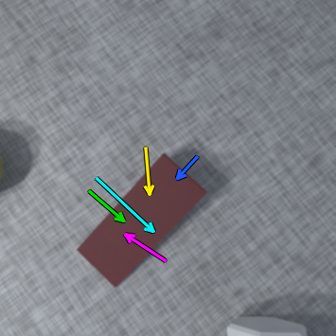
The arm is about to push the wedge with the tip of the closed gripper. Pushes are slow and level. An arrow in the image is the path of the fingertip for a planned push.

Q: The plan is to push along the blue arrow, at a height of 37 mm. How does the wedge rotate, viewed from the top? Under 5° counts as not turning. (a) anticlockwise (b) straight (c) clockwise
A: b
